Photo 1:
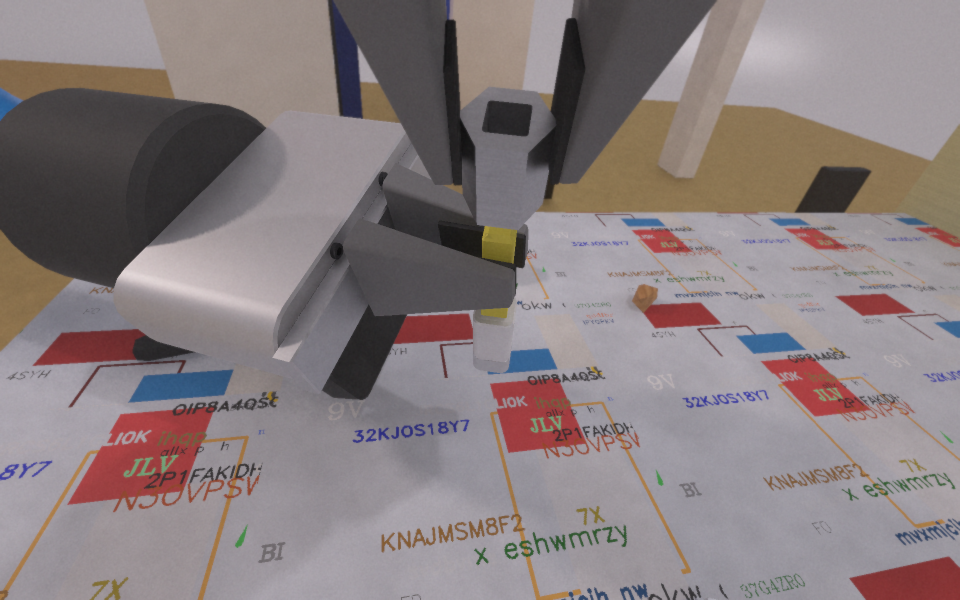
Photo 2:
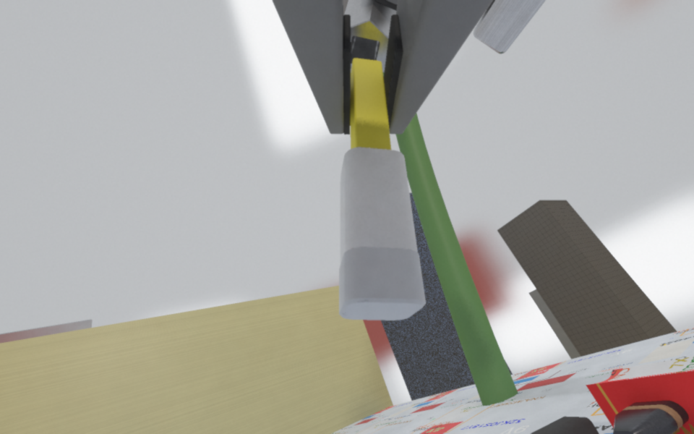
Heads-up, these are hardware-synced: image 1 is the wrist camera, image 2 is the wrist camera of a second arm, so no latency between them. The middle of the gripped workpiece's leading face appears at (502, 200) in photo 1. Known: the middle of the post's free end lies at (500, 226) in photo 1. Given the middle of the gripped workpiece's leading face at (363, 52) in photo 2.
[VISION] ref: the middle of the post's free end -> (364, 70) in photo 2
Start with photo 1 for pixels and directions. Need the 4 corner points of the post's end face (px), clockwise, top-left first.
(489, 216), (515, 219), (512, 238), (485, 235)
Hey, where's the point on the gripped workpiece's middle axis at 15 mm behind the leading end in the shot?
(504, 158)
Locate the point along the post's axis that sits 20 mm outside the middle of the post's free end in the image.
(504, 169)
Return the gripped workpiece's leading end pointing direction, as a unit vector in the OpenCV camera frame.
[0.00, 0.45, 0.89]
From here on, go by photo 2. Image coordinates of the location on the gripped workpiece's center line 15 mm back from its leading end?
(368, 30)
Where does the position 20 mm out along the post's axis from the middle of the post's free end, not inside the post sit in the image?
(362, 36)
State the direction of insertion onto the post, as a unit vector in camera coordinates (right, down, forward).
[0.01, 0.86, -0.51]
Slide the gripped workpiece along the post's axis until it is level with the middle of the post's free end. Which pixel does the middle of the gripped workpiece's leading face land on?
(364, 70)
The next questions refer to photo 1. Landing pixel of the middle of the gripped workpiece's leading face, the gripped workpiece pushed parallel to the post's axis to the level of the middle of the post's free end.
(500, 227)
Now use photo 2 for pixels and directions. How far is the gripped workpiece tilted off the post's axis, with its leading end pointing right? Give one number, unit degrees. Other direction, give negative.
-8.2
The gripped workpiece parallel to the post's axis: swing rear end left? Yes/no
Yes
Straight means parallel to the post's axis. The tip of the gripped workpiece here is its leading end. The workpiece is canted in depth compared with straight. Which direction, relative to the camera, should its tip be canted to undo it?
Away from the camera
